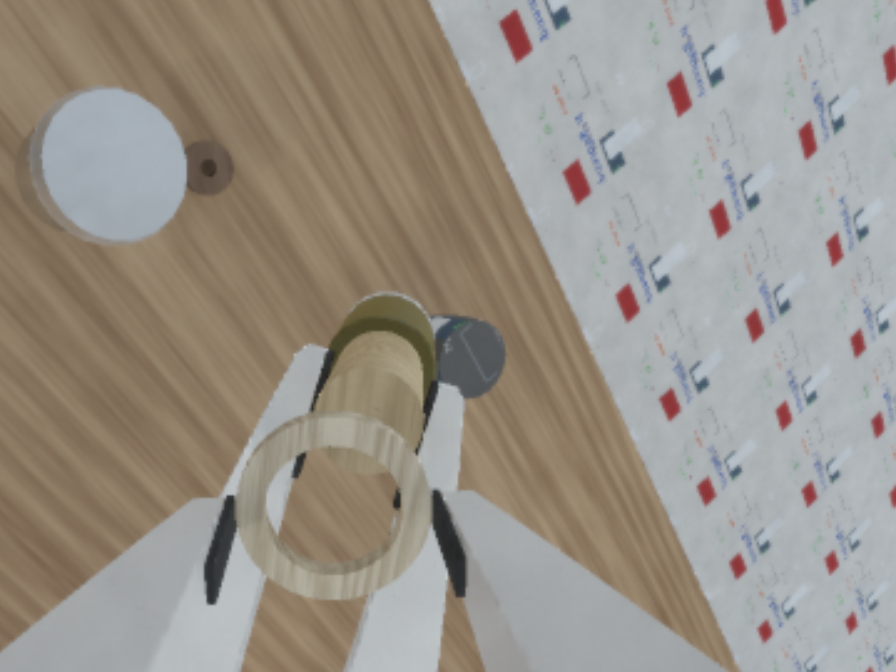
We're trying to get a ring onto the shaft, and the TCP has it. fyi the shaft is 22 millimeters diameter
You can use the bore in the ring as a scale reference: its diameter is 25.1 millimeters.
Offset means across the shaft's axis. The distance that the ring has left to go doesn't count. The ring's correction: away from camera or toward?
Toward the camera.

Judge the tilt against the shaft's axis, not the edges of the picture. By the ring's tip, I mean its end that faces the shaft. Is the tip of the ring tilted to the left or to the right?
The tip is tilted to the left.

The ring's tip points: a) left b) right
a

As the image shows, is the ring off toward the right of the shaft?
No

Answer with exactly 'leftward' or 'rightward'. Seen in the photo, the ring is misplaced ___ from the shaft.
leftward

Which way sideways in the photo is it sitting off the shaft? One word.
left
